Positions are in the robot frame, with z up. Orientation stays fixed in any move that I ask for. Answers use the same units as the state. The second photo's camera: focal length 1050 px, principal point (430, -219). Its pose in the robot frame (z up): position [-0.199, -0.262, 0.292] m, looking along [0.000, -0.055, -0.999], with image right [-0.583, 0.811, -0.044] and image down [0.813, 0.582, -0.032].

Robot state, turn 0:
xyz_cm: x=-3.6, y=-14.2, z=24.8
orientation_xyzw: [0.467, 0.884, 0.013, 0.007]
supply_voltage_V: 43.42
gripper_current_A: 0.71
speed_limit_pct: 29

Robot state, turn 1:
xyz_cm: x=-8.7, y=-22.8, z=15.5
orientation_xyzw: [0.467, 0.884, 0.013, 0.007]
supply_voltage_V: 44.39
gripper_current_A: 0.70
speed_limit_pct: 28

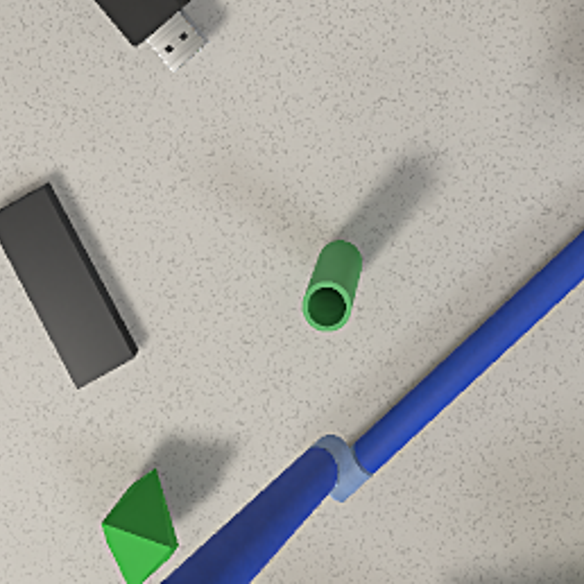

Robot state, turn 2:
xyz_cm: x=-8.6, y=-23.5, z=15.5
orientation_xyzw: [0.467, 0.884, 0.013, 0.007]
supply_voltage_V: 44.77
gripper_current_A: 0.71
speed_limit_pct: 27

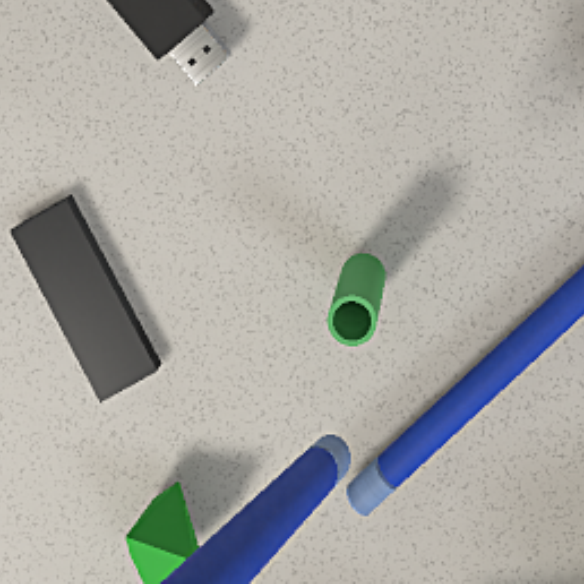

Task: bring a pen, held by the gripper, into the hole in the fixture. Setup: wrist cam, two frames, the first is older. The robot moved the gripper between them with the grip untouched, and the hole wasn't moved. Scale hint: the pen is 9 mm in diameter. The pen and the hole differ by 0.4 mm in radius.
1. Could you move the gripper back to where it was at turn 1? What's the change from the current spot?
x=-0.1, y=0.7, z=0.0
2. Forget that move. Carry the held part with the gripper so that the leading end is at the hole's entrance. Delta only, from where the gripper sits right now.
x=-1.0, y=-0.7, z=-3.6
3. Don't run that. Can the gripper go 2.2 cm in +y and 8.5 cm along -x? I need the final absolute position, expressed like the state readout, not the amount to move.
x=-17.1, y=-21.3, z=15.5
